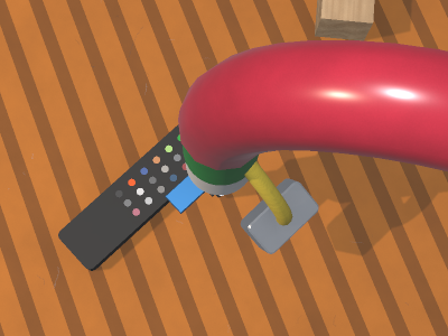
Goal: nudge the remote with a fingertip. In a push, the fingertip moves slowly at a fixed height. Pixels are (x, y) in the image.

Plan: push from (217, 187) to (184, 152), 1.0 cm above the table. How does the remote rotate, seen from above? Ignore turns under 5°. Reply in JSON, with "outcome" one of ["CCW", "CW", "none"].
{"outcome": "CCW"}
